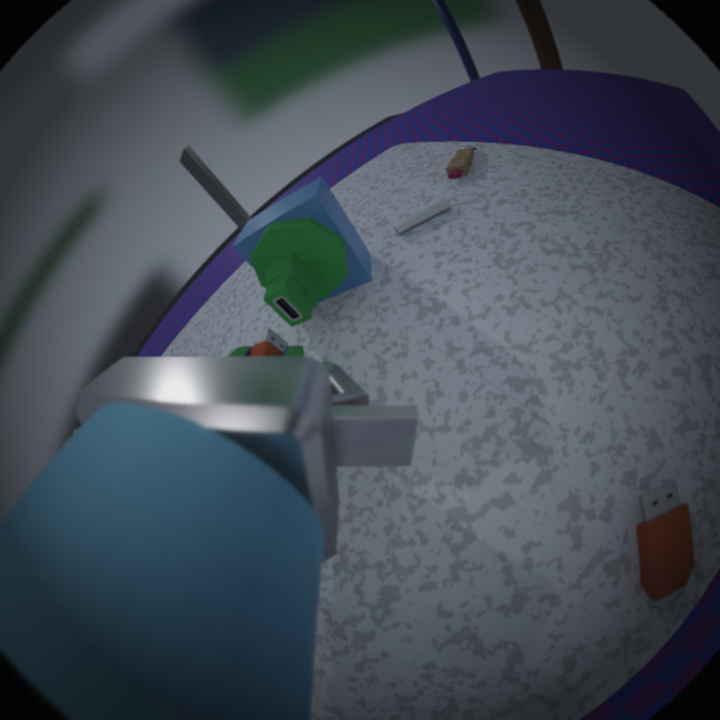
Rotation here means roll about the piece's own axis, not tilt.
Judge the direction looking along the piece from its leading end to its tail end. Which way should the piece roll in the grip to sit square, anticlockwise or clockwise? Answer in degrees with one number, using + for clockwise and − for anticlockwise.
-29
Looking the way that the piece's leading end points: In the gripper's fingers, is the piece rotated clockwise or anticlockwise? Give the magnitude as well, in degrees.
29° anticlockwise
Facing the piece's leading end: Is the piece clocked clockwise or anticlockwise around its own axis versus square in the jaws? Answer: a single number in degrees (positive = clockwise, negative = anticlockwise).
29
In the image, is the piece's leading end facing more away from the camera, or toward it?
away
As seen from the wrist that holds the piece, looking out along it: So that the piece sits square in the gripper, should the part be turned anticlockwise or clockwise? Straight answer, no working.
clockwise
